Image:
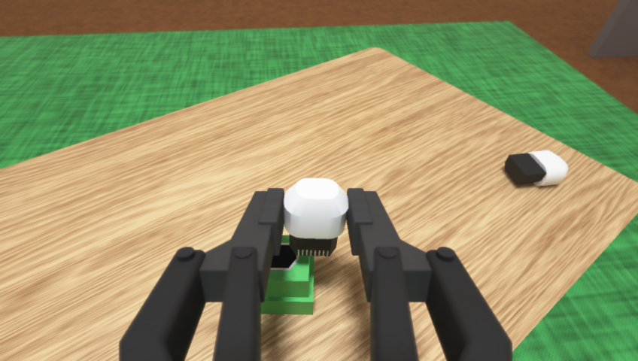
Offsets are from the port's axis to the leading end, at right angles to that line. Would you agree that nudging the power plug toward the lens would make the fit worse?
Yes
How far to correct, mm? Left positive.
16.8 mm
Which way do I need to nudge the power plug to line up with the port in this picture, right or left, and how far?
Left, 16.8 mm
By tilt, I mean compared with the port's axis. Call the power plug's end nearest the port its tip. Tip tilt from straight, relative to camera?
3° toward the camera.
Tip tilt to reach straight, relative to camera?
3° away from the camera.
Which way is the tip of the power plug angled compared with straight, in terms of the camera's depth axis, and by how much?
Toward the camera, 3°
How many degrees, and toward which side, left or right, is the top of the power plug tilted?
2 degrees, right
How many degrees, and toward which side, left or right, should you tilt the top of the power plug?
2 degrees, left
